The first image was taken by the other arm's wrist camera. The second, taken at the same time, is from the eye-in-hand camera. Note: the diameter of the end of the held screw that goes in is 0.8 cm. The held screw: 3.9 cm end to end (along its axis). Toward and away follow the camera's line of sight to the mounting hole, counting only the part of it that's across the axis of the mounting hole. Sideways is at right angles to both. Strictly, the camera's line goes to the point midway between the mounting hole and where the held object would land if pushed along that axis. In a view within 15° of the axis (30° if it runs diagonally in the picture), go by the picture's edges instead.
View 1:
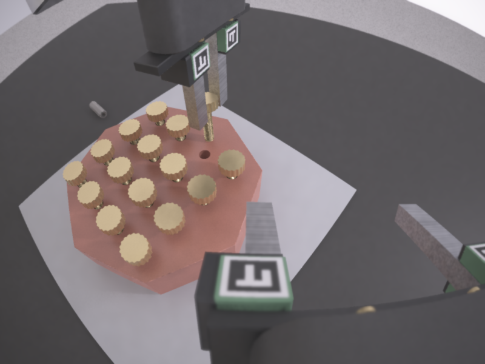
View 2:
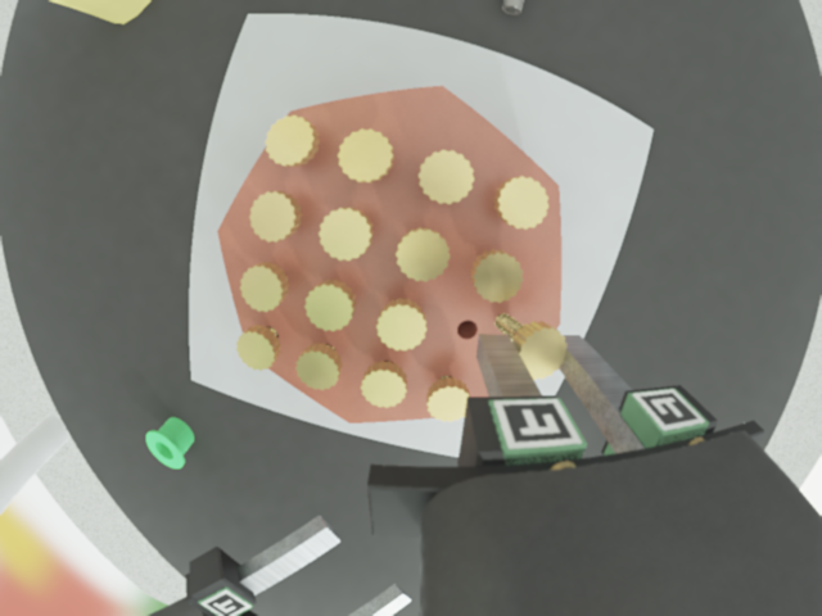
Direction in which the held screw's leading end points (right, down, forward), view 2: [-0.11, -0.25, 0.96]
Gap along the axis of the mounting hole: 1 mm
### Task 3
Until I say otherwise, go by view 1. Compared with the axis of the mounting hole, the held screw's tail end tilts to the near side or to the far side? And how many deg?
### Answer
9.2 deg to the far side
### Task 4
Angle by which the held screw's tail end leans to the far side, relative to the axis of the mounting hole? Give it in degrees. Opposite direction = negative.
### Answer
+9.2
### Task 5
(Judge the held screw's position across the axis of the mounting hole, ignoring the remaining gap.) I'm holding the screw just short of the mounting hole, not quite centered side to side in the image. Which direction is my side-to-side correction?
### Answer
Leftward.
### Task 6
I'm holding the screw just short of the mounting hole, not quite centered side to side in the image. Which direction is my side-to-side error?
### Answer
Rightward.
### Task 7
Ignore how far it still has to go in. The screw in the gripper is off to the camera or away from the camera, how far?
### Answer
Away from the camera, 15 mm.
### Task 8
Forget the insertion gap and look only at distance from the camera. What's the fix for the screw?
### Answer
Move it toward the camera.
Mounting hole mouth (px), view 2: [467, 329]
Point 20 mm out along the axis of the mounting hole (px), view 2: [474, 350]
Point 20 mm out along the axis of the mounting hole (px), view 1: [201, 137]
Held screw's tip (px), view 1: [209, 139]
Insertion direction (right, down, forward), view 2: [0.02, -0.34, 0.94]
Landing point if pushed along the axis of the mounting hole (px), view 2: [502, 320]
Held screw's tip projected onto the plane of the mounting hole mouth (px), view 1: [209, 139]
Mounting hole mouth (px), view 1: [204, 154]
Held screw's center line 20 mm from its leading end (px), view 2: [521, 336]
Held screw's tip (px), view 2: [503, 321]
